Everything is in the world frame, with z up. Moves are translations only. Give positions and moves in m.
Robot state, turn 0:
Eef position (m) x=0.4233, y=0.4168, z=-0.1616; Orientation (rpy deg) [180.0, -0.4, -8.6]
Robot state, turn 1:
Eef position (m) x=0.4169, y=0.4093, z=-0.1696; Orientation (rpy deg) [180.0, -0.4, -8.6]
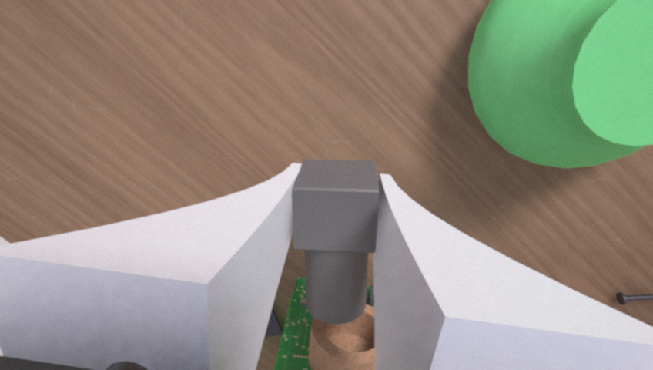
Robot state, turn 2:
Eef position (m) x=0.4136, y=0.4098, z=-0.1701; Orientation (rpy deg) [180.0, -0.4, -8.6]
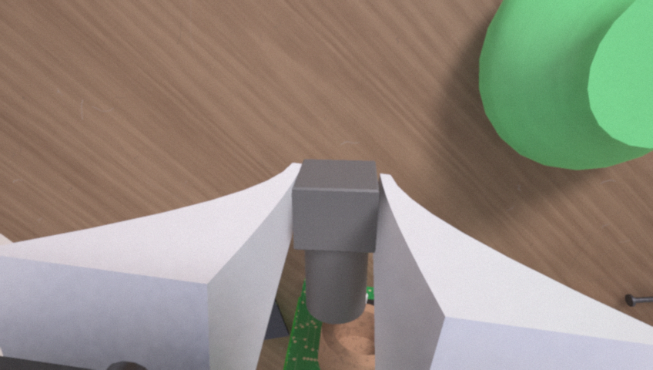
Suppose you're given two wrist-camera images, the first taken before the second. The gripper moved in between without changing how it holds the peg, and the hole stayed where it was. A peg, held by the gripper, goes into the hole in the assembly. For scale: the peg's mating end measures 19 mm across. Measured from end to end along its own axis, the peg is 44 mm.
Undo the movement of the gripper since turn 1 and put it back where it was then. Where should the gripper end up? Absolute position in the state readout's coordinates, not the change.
x=0.4169, y=0.4093, z=-0.1696
